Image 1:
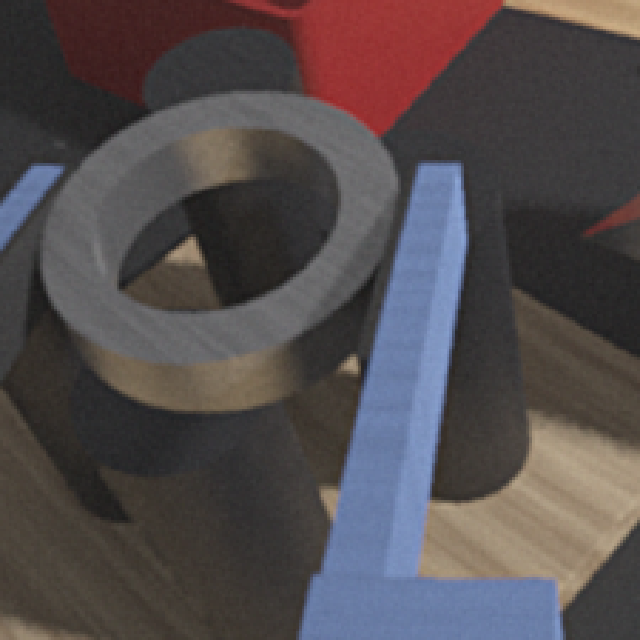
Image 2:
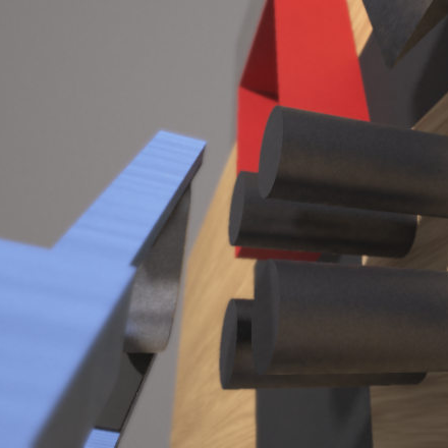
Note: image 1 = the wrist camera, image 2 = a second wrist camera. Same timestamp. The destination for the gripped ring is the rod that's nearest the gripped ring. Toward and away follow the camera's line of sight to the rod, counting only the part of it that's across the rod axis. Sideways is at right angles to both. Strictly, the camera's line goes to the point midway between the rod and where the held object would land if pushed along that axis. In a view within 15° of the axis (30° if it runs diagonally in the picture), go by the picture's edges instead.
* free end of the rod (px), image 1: (166, 388)
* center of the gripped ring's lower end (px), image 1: (233, 264)
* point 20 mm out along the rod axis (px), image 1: (114, 279)
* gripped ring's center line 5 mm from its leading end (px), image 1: (221, 232)
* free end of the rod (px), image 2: (264, 314)
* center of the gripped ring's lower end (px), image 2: (176, 255)
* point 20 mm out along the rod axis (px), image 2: (174, 312)
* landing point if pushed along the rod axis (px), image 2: (278, 261)
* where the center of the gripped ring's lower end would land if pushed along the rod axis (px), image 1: (280, 388)
